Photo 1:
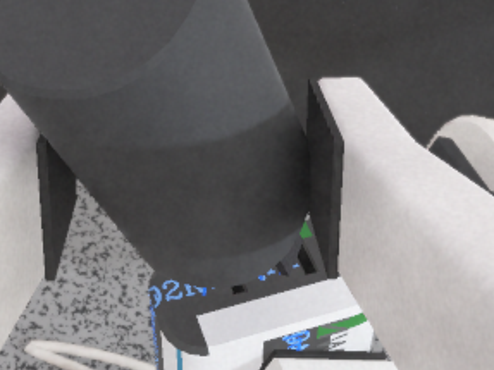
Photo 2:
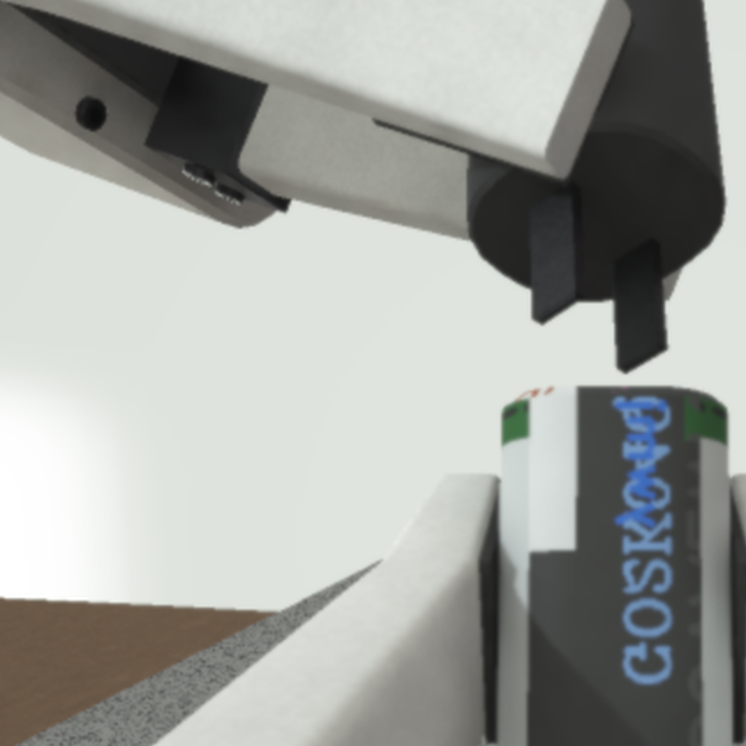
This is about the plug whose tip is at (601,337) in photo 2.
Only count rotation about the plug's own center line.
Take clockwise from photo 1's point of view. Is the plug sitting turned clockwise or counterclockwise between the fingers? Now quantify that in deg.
clockwise, 24°
